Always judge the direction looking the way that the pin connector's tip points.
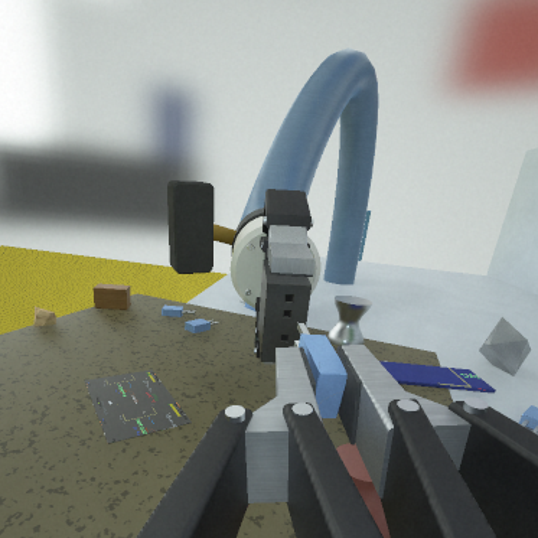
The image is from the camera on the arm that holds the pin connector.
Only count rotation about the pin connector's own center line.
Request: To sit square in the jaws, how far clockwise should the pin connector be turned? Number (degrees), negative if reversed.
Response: -8
